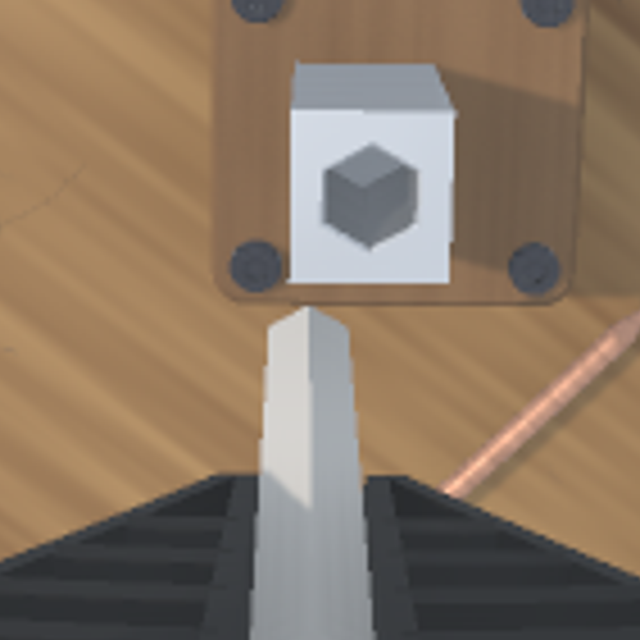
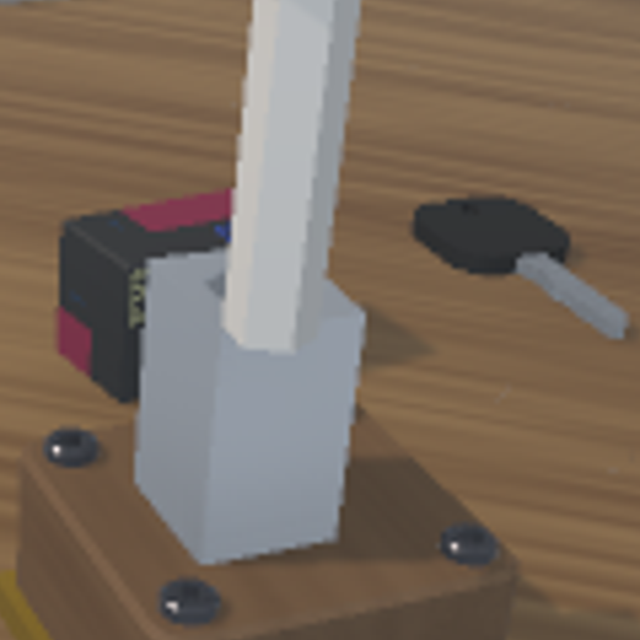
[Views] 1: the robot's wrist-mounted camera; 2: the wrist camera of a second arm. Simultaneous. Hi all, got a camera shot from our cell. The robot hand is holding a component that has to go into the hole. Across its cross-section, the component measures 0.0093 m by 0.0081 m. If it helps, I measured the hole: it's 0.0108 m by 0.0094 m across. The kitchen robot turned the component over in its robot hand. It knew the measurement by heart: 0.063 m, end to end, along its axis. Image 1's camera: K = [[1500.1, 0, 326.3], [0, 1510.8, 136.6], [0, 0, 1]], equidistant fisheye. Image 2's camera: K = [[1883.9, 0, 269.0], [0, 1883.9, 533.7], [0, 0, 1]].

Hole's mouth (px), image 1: (371, 198)
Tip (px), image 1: (308, 348)
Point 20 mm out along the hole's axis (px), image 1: (379, 256)
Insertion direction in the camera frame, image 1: [-0.01, -0.22, 0.98]
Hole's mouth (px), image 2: (255, 285)
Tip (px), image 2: (269, 332)
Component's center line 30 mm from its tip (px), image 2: (304, 25)
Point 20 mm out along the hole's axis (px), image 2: (273, 101)
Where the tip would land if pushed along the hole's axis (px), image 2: (267, 358)
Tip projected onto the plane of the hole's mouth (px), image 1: (308, 338)
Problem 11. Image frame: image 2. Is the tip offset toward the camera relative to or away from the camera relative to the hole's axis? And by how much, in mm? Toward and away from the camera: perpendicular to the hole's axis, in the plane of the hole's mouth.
Toward, 16.2 mm
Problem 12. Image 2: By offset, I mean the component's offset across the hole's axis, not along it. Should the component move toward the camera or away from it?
away
